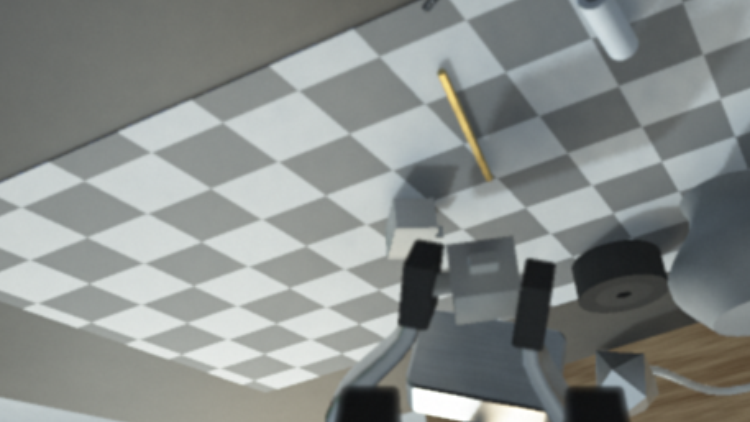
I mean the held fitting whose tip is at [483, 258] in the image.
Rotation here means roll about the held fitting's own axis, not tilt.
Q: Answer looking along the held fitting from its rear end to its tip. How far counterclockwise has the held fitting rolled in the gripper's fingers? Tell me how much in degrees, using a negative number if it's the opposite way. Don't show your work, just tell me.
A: -18.2

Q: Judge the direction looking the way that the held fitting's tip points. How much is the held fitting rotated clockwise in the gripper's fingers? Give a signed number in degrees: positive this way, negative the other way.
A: 18.2
